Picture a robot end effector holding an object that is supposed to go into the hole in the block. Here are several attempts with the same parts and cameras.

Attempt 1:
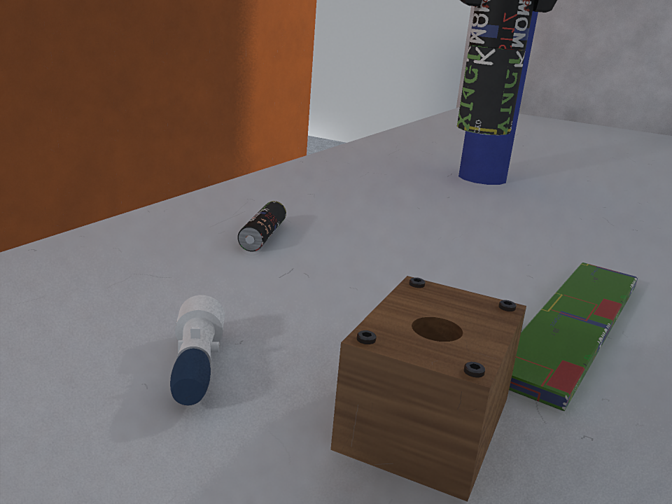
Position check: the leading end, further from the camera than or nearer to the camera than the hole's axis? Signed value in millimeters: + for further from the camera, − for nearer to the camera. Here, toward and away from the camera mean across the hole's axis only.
2

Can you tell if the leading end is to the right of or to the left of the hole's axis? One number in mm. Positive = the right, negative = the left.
4

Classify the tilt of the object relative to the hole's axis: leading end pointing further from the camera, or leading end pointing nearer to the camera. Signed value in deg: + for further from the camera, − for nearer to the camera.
0.0

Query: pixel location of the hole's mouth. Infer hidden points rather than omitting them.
[437, 328]

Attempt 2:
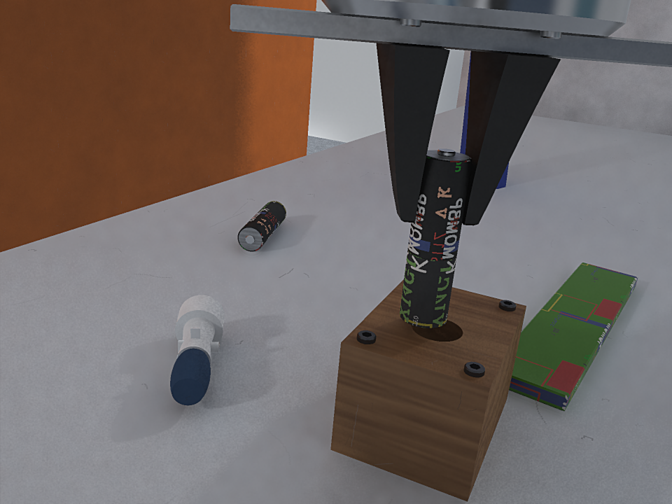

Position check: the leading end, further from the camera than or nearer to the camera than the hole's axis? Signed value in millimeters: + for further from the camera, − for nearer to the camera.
0

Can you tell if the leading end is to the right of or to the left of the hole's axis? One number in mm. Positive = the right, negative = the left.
-5

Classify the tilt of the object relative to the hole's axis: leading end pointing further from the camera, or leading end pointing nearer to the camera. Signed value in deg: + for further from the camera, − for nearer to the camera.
-0.9

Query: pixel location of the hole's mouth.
[437, 328]

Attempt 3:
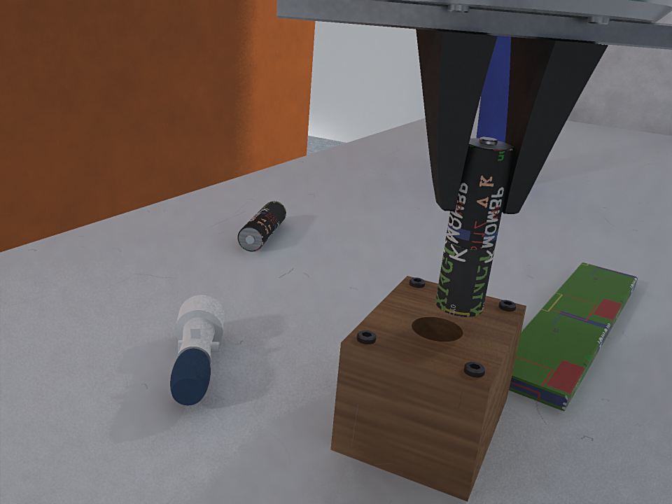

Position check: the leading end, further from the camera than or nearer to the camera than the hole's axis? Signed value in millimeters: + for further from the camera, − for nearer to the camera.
4

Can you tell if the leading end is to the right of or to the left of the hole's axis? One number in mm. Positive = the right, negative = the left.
5

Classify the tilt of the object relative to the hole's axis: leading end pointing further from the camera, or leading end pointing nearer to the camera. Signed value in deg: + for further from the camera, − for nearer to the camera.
0.4

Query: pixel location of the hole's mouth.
[437, 328]

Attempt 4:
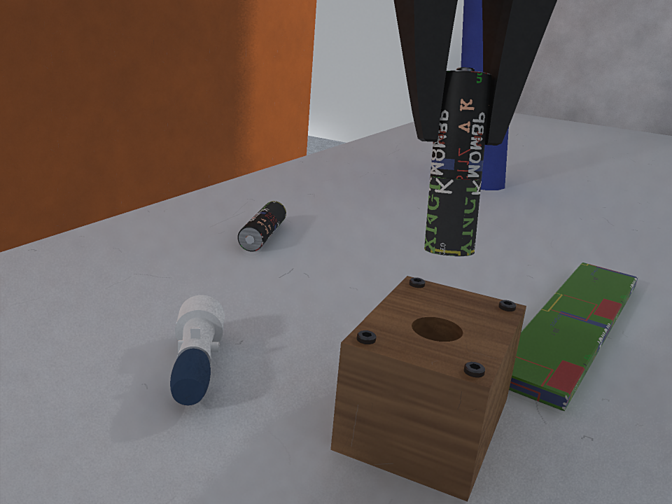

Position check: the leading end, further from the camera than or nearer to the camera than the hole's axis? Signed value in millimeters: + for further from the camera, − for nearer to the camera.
0

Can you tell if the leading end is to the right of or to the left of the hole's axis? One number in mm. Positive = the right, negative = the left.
0

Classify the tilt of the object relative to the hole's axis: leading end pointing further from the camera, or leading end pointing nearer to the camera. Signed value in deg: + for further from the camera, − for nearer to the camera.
-10.5

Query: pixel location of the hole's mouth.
[437, 328]

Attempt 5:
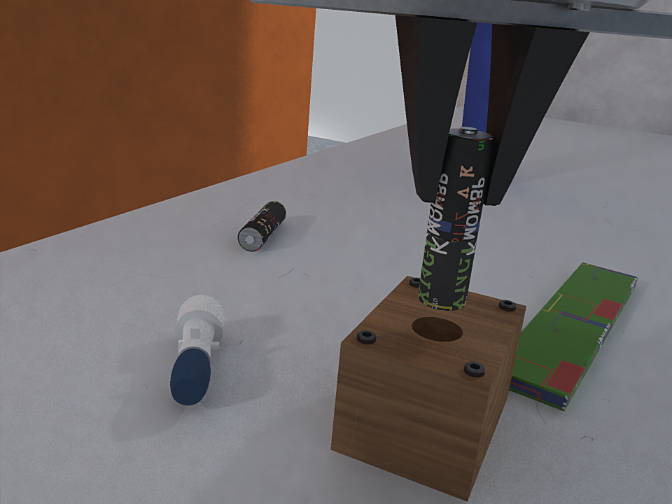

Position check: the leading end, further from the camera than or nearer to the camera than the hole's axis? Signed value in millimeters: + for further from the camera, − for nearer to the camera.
0

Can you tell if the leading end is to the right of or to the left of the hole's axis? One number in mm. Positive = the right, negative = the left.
0

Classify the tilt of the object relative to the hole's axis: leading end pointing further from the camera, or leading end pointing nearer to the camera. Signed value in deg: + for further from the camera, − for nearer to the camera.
0.0

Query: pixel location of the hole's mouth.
[437, 328]

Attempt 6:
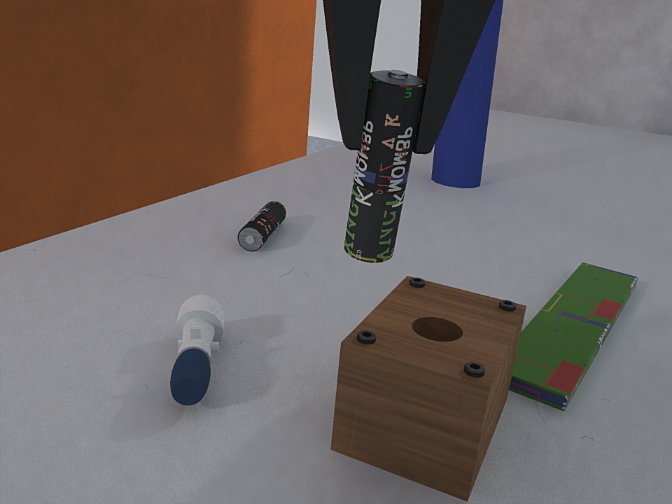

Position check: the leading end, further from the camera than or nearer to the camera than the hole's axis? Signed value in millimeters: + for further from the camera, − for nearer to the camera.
-4

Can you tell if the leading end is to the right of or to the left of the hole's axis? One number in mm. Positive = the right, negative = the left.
-23

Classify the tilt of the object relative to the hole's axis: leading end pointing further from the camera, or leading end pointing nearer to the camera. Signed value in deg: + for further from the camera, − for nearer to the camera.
8.0

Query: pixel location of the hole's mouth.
[437, 328]

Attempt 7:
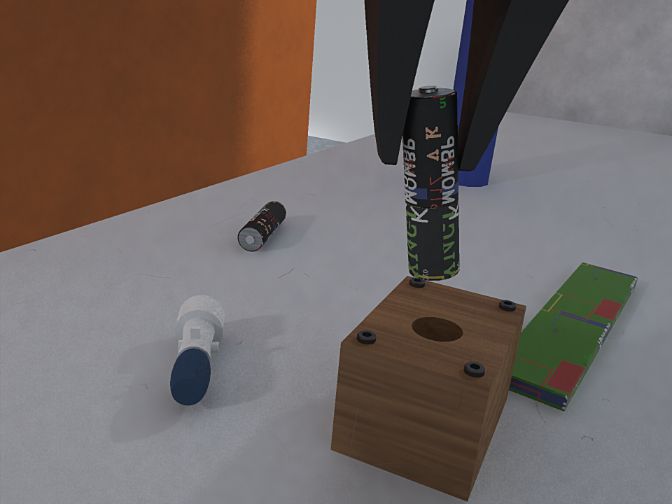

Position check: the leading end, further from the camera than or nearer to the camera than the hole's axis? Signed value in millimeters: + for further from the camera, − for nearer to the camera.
-5

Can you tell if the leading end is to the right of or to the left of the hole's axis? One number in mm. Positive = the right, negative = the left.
-3

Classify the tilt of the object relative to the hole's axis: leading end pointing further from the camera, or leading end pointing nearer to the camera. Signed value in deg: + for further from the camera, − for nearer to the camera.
3.5

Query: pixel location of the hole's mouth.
[437, 328]

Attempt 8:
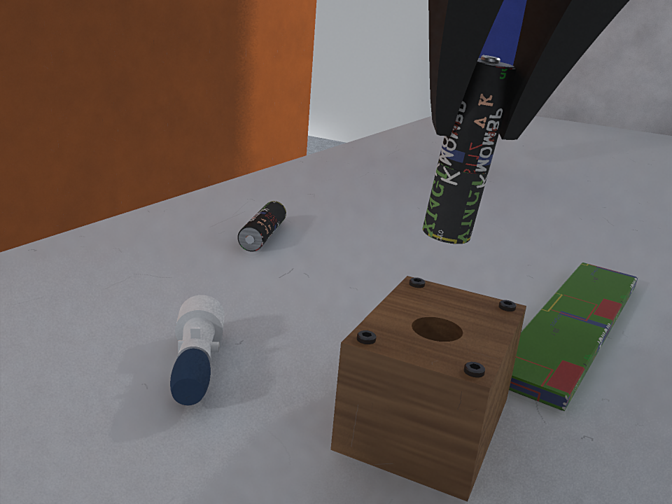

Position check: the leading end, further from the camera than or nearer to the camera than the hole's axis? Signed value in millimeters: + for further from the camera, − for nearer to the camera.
6

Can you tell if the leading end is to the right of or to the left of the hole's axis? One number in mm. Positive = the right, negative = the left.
-2

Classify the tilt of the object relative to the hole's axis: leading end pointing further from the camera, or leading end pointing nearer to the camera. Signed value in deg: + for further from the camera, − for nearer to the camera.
1.7

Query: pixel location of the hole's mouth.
[437, 328]
